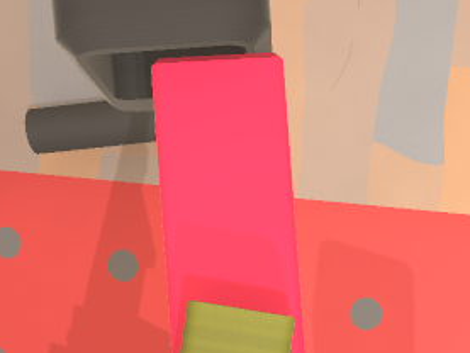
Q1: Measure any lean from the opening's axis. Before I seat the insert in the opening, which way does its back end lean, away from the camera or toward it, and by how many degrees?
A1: Toward the camera, by 9 degrees.

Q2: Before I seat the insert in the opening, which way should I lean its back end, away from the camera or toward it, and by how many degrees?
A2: Away from the camera, by 9 degrees.

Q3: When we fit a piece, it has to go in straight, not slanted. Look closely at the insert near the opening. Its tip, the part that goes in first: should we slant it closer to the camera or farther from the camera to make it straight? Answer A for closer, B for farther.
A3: A

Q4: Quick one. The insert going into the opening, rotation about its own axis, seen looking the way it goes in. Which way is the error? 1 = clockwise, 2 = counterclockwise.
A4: 1

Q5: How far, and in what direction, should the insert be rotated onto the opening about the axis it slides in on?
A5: 3 degrees counterclockwise

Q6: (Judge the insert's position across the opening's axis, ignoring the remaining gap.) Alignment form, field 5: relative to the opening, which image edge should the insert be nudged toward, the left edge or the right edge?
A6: Left edge
